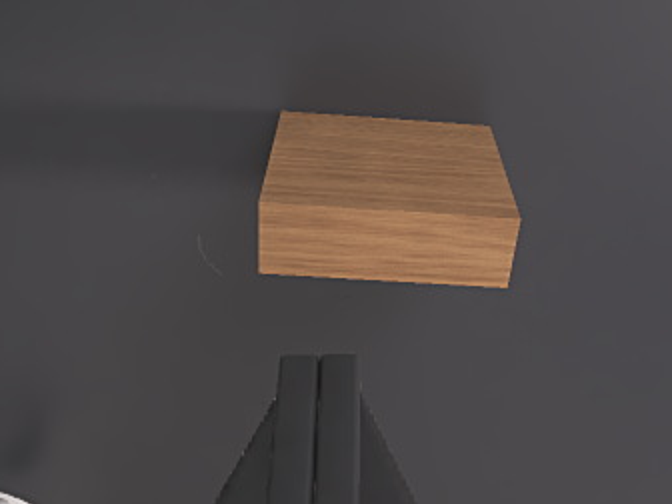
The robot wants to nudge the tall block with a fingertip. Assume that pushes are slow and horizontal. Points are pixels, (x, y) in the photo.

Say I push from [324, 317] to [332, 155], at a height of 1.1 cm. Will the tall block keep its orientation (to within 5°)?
No.
